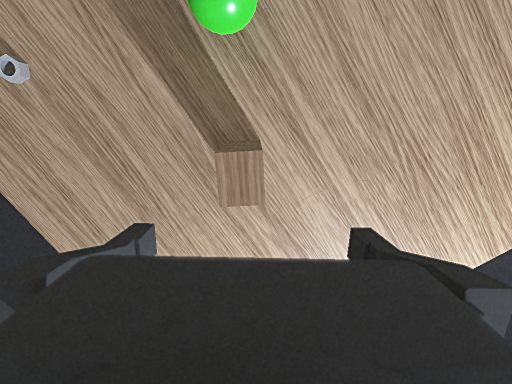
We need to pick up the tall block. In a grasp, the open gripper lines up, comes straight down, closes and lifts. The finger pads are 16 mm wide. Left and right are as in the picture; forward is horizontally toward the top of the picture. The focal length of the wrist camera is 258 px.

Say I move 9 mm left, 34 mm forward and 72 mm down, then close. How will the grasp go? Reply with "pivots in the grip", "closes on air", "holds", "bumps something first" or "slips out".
holds

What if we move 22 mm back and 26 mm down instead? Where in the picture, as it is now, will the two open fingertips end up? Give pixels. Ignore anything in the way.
(175, 252) and (330, 255)

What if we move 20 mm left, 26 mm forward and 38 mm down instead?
(142, 172) and (297, 175)

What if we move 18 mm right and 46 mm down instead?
(208, 208) and (351, 211)

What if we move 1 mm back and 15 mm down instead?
(166, 228) and (338, 231)

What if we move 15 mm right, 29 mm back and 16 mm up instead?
(182, 311) and (386, 314)

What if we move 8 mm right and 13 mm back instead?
(175, 262) and (362, 266)

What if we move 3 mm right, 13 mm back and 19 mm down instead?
(175, 244) and (339, 247)

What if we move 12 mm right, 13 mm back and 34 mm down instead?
(197, 233) and (346, 236)
